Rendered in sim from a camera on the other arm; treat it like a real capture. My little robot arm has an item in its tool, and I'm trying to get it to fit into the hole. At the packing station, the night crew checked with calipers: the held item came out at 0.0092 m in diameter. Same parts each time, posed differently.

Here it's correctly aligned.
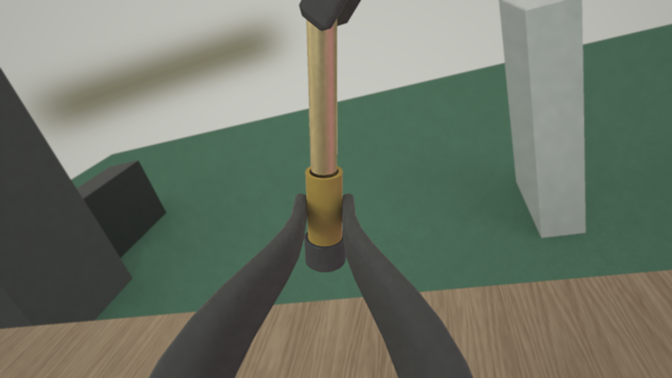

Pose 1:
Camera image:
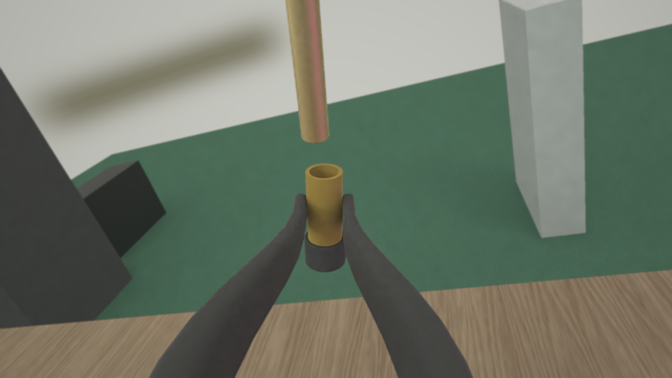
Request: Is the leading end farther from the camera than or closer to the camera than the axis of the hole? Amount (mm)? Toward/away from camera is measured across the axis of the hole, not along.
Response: closer, 2.2 mm
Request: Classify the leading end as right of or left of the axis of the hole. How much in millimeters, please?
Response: left, 2.6 mm
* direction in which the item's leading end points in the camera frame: [0.05, 0.79, 0.61]

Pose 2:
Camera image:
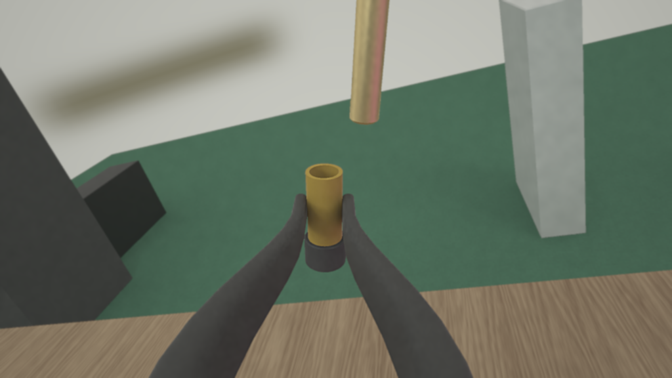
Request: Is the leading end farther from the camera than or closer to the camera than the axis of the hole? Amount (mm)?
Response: closer, 5.3 mm
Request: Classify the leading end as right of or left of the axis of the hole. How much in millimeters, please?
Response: right, 13.1 mm
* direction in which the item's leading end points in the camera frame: [-0.04, 0.88, 0.48]

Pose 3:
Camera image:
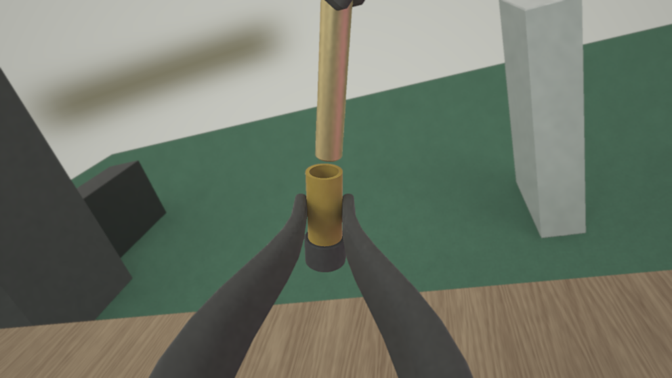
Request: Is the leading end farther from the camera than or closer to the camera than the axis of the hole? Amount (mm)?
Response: closer, 0.6 mm
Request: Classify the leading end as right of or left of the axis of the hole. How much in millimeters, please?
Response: right, 1.6 mm
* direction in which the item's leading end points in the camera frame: [-0.06, 0.87, 0.50]

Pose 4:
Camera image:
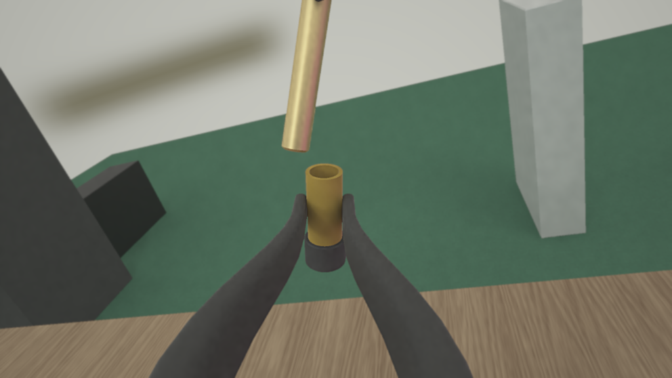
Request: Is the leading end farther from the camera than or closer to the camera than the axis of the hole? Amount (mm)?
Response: closer, 2.7 mm
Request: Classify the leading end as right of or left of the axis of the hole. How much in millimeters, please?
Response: left, 9.6 mm
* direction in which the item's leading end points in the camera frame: [-0.16, 0.96, 0.21]

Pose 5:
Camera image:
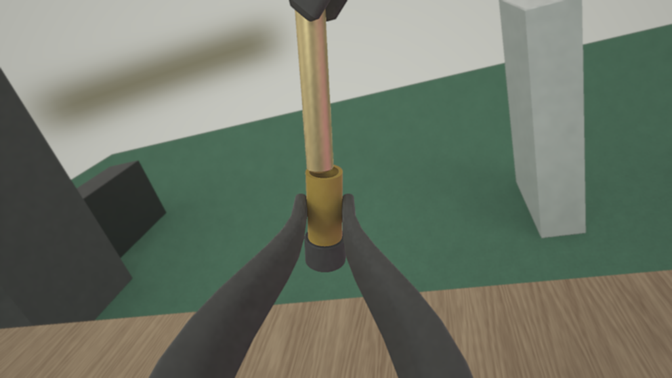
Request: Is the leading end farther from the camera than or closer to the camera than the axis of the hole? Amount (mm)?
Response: closer, 2.4 mm
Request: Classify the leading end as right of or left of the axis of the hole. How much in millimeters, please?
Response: left, 1.3 mm
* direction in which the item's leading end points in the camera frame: [0.05, 0.92, 0.38]

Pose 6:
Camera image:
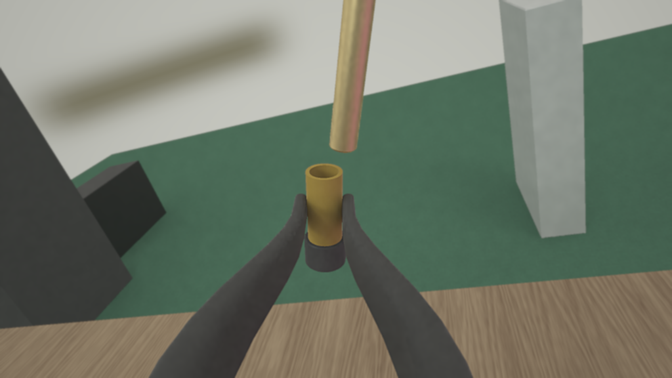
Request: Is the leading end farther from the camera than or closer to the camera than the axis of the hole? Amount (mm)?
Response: closer, 2.6 mm
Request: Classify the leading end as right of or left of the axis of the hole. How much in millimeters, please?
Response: right, 6.5 mm
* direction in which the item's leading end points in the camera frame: [-0.10, 0.87, 0.48]

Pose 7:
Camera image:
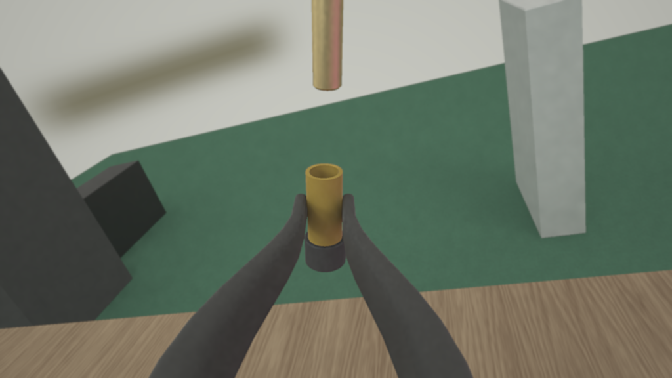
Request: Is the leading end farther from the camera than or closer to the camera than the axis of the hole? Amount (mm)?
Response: closer, 0.6 mm
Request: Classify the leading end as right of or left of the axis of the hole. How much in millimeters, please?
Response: right, 1.4 mm
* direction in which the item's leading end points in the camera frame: [-0.01, 0.86, 0.50]
